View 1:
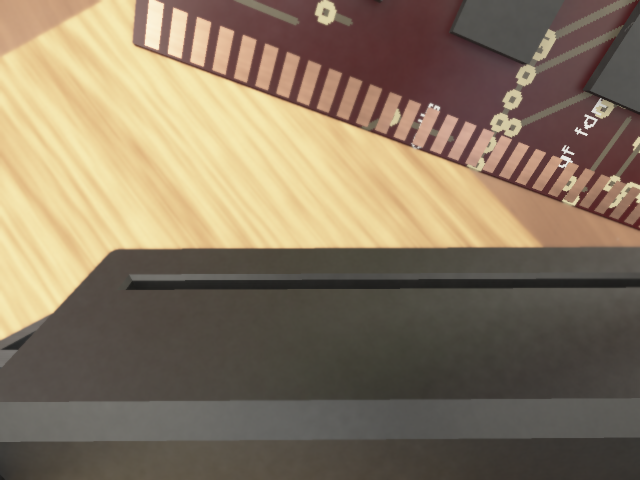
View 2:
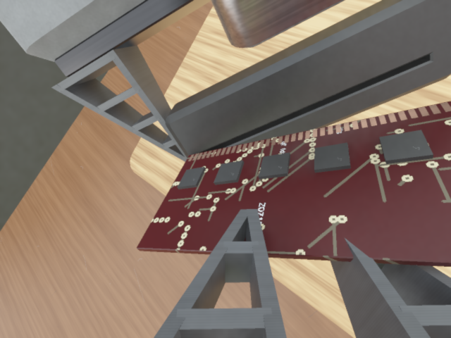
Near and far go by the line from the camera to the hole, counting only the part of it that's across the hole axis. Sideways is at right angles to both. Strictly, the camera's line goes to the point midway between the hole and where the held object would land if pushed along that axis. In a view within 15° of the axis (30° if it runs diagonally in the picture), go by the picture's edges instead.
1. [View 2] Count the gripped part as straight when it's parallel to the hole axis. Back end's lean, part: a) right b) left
b
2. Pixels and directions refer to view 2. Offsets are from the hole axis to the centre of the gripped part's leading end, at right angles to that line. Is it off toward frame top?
No
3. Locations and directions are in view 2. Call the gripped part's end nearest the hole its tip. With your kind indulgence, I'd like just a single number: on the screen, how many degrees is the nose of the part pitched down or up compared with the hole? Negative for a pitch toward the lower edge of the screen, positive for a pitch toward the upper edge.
+13°
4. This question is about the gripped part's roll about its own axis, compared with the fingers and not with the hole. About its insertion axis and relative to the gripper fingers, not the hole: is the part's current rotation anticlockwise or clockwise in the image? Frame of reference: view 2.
anticlockwise
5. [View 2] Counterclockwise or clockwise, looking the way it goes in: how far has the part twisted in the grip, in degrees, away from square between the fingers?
counterclockwise, 27 degrees
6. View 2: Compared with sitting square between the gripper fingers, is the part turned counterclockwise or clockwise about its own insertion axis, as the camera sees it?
Counterclockwise
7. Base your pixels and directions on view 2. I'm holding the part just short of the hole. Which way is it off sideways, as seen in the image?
Left.
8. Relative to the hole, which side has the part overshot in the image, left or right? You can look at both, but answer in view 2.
Left
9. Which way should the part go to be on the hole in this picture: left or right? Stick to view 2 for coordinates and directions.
right
